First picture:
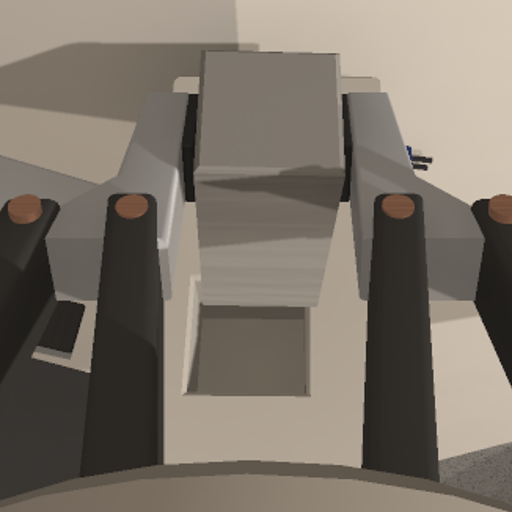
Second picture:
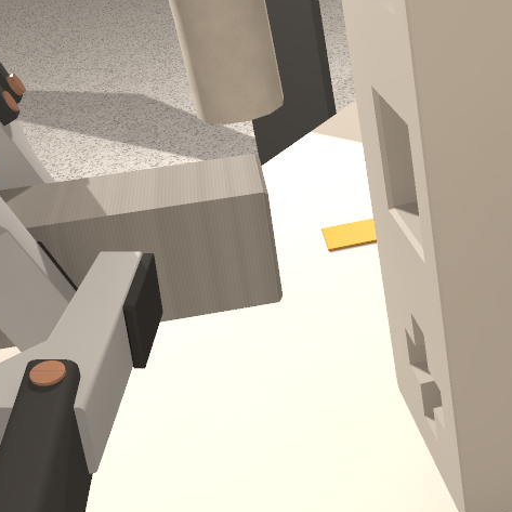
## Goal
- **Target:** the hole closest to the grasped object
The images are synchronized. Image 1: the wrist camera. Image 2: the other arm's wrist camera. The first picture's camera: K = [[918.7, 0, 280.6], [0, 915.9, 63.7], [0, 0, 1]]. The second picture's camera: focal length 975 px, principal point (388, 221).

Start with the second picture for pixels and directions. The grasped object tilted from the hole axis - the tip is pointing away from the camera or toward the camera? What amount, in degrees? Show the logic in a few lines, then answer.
Tip at (270, 224)
30 mm back along its center line: (117, 248)
If it were straight, that would be at (118, 258)
The difference has a component of 0.5 px away from the camera
At about 0.5 px/mm, that's 0.5 / 0.5 = 1.0 mm
Its back end leans asin(1.0 / 30) = 2° that way, so its tip points toward the camera
=> 2 degrees toward

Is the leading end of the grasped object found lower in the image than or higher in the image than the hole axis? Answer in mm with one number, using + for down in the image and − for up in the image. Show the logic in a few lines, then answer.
Tip at (270, 224), hole at (397, 171)
Gap along the axis ≈ 26.2 mm
Pushed straight in, it lands at (397, 197)
Its miss has a component of 25.1 px down in the image
Scale that way ≈ 4.98 px/mm
Offset = 25.1 / 4.98 = 5.0 mm
=> +5.0

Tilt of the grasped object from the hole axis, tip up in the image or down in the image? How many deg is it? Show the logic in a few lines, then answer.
Tip at (270, 224)
30 mm back along its center line: (117, 248)
If it were straight, that would be at (118, 258)
The difference has a component of 9.3 px up in the image
At about 5.15 px/mm, that's 9.3 / 5.15 = 1.8 mm
Its back end leans asin(1.8 / 30) = 3° that way, so its tip points down in the image
=> 3 degrees down

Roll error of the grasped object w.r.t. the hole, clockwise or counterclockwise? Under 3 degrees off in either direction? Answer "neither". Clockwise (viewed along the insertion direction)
neither

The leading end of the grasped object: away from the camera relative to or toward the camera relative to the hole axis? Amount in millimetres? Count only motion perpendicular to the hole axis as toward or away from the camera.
5.8 mm away
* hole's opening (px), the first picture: (248, 333)
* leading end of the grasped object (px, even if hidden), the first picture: (261, 254)
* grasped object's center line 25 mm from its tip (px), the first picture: (264, 200)
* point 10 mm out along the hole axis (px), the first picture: (246, 316)
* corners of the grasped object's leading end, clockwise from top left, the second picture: (259, 157), (268, 194), (282, 295), (273, 251)
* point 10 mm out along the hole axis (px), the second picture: (348, 182)
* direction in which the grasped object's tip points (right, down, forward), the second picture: [0.98, -0.15, 0.15]
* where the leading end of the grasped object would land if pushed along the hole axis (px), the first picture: (263, 304)

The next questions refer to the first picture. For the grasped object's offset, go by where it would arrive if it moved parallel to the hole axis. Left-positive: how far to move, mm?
4.1 mm

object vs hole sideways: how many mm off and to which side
4.1 mm, right
